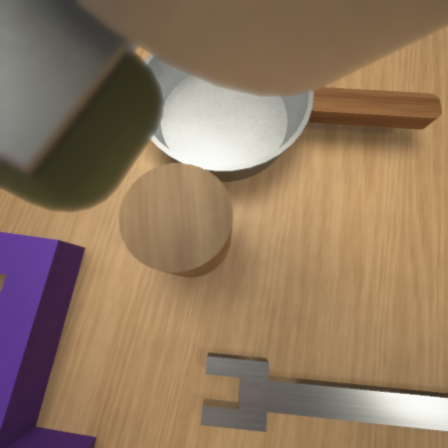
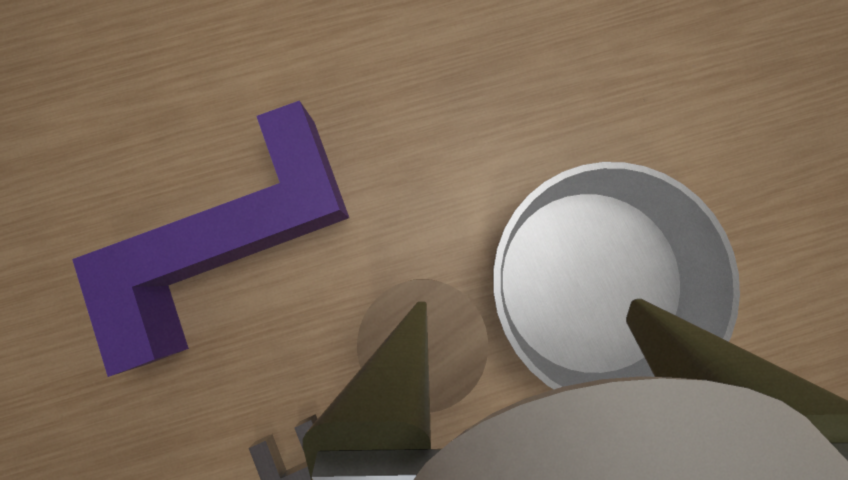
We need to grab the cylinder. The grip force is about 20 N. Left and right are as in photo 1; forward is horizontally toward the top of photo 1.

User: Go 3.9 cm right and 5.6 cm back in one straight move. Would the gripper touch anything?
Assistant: No.
